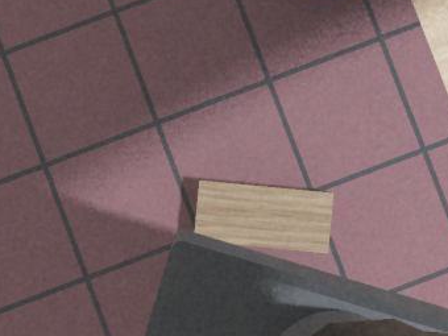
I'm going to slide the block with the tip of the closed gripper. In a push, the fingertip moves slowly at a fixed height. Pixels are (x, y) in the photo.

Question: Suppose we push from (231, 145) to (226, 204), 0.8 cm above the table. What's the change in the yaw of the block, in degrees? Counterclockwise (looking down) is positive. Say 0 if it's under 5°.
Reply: 22

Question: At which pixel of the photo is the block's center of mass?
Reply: (262, 215)

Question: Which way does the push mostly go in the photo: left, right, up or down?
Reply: down
